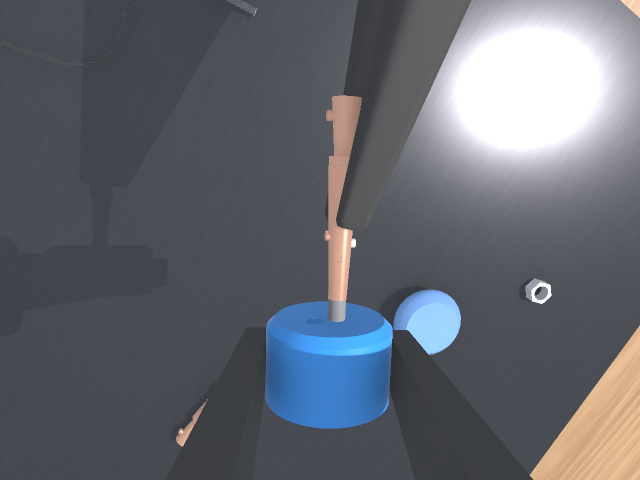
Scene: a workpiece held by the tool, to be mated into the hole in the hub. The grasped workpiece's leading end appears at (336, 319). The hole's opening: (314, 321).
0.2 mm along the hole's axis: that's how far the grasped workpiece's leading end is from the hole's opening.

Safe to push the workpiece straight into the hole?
Not yet. Move the workpiece 0.64 cm left and 0.18 cm closer to the camera. Then guide it straight in.
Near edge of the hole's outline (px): (314, 324)
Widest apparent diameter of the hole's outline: 19 px
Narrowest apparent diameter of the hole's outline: 6 px
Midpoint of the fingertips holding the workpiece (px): (342, 225)
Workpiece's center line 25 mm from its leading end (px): (340, 235)
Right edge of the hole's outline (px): (324, 321)
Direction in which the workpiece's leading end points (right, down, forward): [-0.04, 0.99, 0.15]
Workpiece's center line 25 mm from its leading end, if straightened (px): (339, 235)
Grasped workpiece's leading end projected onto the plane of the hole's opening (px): (336, 319)
